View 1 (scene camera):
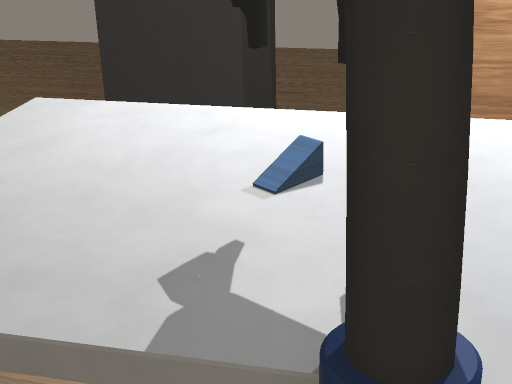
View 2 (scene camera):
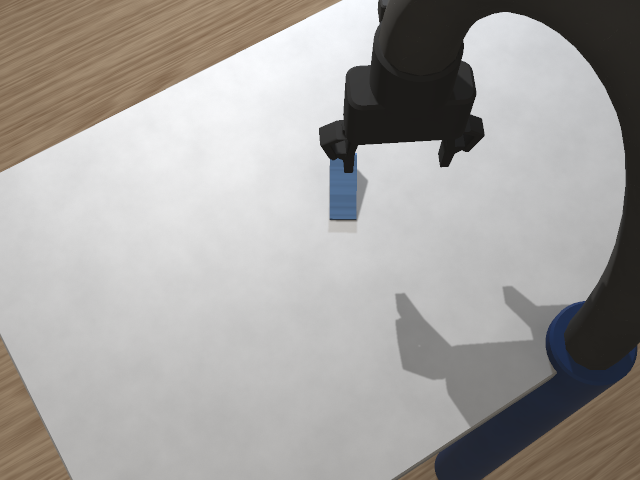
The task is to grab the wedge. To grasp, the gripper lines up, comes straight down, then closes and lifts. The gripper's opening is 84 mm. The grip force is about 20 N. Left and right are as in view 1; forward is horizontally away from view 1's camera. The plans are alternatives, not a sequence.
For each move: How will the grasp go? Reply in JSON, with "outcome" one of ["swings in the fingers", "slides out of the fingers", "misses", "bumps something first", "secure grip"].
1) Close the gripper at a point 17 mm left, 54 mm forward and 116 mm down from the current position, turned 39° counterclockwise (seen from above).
{"outcome": "slides out of the fingers"}
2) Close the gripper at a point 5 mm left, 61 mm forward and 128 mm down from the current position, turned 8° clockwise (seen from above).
{"outcome": "secure grip"}
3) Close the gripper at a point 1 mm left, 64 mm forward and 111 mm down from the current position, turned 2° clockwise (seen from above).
{"outcome": "secure grip"}
